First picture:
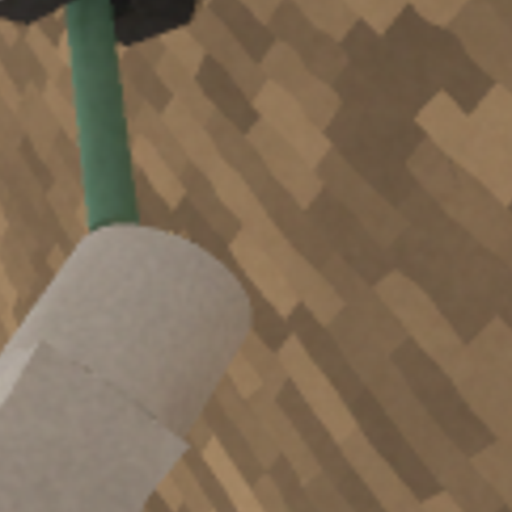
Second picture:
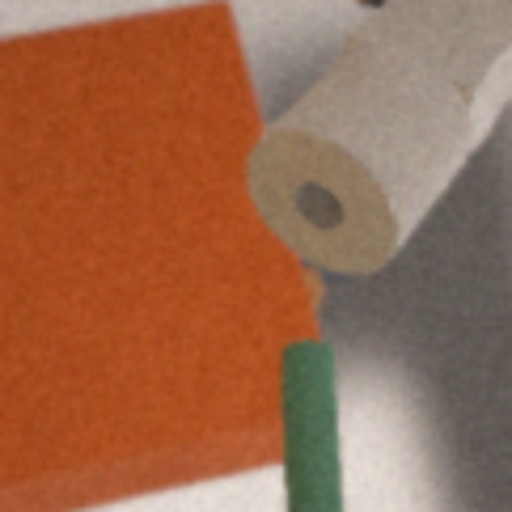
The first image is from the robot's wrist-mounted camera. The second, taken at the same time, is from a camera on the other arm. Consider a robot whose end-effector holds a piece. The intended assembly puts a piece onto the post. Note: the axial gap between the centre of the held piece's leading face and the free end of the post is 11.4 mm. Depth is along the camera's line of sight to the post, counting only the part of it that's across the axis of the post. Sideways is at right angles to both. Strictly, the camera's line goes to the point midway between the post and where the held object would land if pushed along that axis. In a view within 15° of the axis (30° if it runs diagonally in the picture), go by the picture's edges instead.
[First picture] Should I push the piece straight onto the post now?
Not yet. Swing the piece's back end 31° to the right and 16° away from the viewer, pivoting on its leading end. Move the piece 3.5 mm to the left and 7.5 mm away from the viewer. Then slide it straight on.
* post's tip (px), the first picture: (114, 229)
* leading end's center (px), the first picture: (159, 289)
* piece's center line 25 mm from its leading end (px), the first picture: (23, 497)
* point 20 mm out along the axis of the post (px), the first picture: (135, 405)
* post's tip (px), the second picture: (307, 353)
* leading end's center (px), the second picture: (318, 206)
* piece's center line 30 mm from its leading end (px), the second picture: (455, 48)
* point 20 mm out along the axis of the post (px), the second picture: (299, 193)
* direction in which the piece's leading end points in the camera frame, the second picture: [-0.55, 0.65, -0.53]
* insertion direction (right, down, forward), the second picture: [0.01, 0.84, -0.54]
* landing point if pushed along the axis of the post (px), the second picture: (324, 306)
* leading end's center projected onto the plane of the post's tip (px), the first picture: (145, 186)

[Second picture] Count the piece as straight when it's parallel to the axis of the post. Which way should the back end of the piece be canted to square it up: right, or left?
It should be canted left.

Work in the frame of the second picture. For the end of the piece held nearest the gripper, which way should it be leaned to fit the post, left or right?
left

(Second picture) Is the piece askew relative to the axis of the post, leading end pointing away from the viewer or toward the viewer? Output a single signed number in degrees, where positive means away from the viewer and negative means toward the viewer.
-9

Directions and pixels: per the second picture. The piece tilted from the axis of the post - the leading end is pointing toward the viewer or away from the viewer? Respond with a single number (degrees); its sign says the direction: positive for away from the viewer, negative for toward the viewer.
-9
